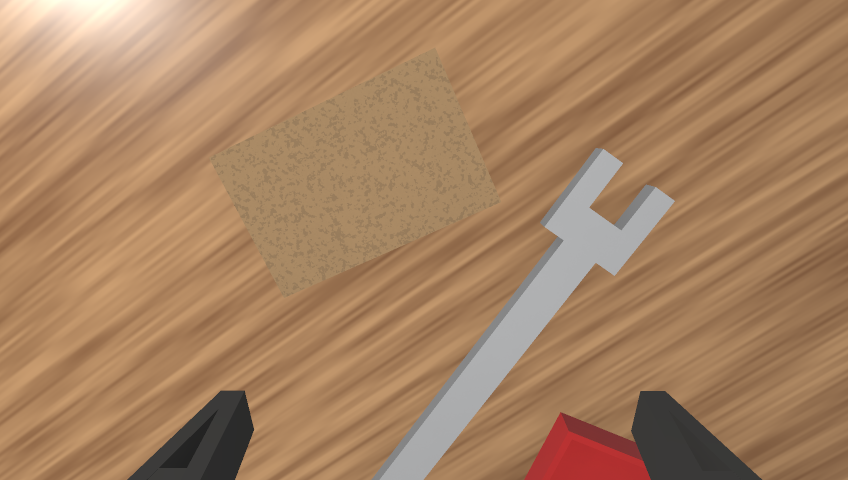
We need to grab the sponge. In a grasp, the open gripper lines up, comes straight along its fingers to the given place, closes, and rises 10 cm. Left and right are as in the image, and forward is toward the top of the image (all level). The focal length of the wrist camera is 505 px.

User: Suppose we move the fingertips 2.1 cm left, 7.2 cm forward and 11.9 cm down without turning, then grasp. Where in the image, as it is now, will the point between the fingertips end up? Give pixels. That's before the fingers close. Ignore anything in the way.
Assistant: (388, 92)

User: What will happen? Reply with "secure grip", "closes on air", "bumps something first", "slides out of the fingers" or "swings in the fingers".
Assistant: slides out of the fingers

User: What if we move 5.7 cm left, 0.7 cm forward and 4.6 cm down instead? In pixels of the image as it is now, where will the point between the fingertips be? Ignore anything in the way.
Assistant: (249, 302)

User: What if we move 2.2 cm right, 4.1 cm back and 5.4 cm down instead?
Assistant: (506, 435)
